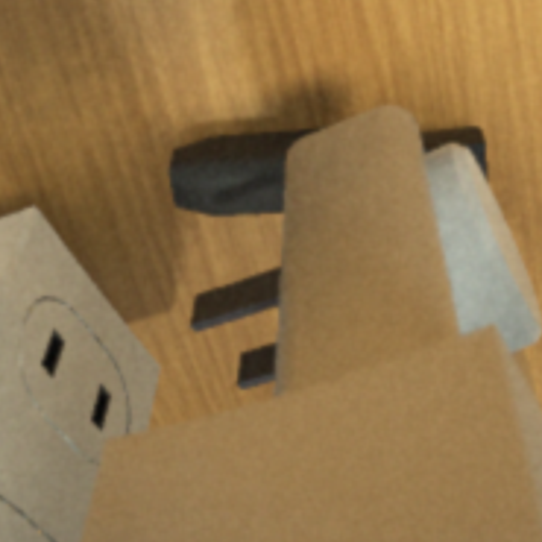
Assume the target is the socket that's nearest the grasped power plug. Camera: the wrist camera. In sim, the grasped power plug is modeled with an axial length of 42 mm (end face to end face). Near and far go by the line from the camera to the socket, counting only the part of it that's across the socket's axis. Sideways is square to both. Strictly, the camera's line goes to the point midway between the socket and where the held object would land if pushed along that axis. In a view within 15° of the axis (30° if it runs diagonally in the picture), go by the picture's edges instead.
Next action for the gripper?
It's lined up and straight, so push it straight in.
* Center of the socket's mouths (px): [77, 381]
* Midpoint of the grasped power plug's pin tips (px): [216, 343]
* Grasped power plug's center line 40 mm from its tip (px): [494, 245]
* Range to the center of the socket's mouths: 13.7 cm
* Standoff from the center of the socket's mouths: 23 mm
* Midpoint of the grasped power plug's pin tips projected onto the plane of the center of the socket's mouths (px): [77, 381]
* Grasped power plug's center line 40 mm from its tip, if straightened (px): [494, 244]
